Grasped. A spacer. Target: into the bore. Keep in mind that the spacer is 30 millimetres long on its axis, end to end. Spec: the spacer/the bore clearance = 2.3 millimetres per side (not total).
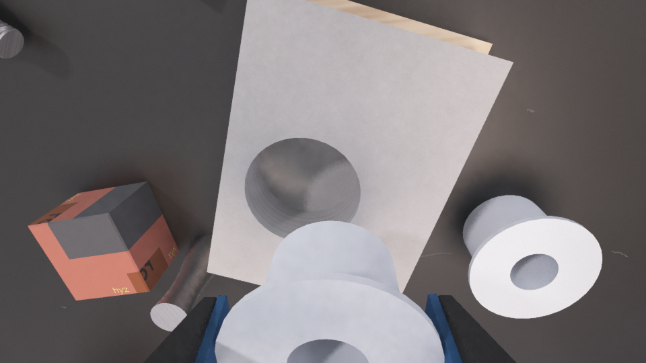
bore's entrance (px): [302, 193]
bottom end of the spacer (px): [332, 273]
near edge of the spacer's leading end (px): [342, 221]
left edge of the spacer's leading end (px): [271, 264]
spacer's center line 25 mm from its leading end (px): [328, 347]
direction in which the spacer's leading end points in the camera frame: [0.05, -0.43, 0.90]
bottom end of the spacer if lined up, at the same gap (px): [290, 237]
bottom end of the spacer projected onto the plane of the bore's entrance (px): [335, 224]
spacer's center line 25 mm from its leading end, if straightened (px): [328, 347]
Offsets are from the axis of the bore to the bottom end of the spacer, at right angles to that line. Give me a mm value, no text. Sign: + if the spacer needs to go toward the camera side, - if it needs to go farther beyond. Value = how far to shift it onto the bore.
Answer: 10.2
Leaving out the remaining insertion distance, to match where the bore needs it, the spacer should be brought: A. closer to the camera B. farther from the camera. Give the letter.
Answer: A
